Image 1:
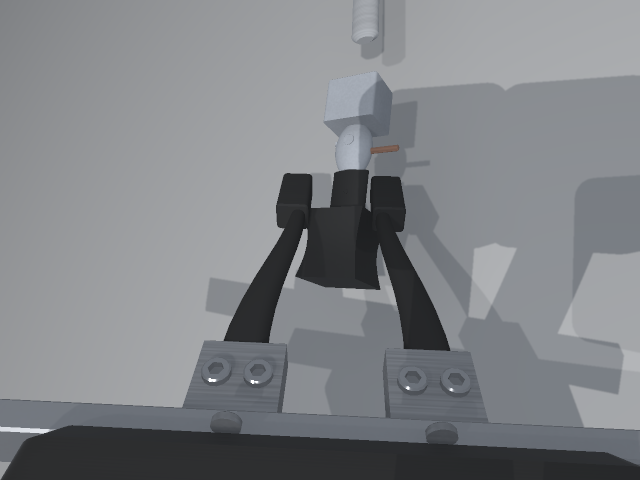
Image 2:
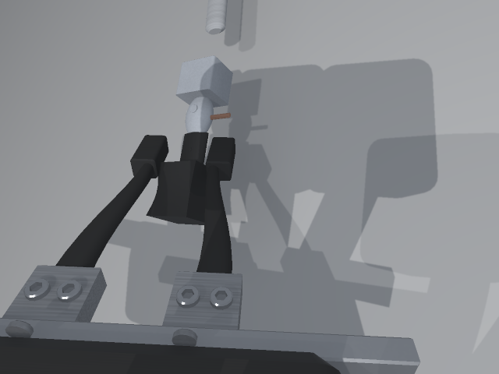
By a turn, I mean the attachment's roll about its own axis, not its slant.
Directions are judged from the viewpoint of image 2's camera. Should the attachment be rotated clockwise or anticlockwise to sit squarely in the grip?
clockwise
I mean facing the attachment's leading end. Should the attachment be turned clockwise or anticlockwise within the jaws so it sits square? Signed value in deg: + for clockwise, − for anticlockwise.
-28
